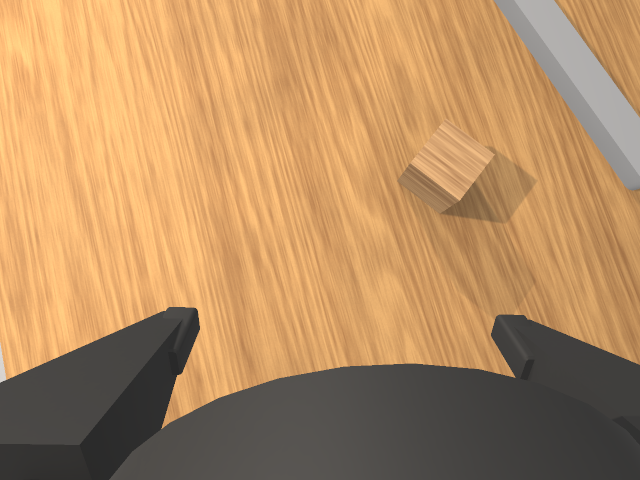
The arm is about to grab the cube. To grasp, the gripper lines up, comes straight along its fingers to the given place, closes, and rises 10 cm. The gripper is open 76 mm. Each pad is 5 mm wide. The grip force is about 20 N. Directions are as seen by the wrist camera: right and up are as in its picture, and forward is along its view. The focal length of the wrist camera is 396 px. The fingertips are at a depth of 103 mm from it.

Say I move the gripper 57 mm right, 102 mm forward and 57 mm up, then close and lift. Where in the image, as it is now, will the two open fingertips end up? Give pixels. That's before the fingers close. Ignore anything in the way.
(371, 169) and (517, 173)

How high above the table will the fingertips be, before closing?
15 mm

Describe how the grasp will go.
It's held firmly, and lifts cleanly.

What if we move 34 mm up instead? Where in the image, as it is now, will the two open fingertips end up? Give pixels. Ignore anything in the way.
(199, 184) and (492, 193)

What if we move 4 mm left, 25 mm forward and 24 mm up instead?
(211, 227) and (446, 234)

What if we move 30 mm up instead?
(199, 200) and (492, 209)
